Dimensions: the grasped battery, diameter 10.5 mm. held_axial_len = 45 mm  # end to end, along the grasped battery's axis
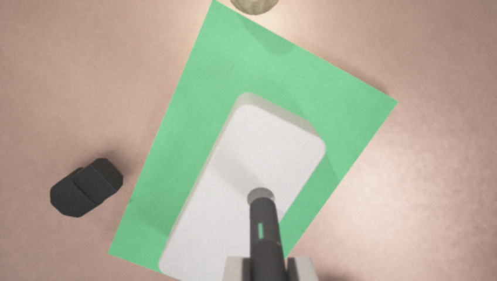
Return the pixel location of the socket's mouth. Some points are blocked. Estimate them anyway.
(260, 199)
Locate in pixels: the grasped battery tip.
(262, 207)
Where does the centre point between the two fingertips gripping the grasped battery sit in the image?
(268, 271)
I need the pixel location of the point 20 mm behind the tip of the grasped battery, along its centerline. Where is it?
(265, 244)
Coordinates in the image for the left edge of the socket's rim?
(246, 200)
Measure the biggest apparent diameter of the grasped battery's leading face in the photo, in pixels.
26
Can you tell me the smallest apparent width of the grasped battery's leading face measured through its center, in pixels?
21
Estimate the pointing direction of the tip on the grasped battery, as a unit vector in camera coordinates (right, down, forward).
[0.00, -0.37, 0.93]
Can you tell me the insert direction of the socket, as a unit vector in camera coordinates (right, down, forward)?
[0.00, -0.37, 0.93]
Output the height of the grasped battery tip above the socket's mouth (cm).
0.62
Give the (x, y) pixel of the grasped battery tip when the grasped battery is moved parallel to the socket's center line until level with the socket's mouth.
(262, 198)
